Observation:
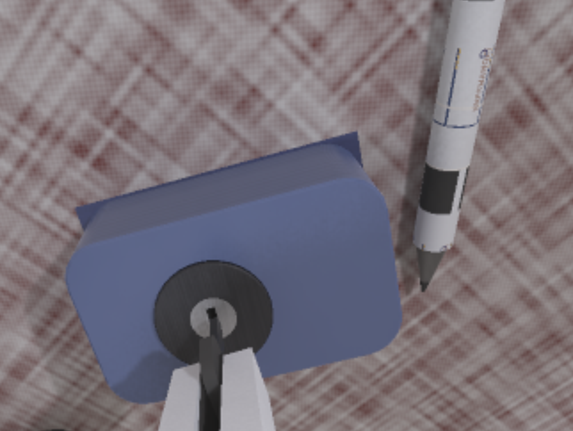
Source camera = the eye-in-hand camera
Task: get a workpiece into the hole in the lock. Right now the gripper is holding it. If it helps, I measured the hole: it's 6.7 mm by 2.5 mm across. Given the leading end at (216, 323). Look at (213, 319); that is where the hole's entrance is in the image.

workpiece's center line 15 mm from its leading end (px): (218, 352)
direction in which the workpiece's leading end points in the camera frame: [-0.03, -0.51, 0.86]
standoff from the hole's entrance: 2.2 mm
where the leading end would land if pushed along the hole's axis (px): (216, 319)
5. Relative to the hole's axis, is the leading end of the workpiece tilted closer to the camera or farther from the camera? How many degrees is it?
0 degrees
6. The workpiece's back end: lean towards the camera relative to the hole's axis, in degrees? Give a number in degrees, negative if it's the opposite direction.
0
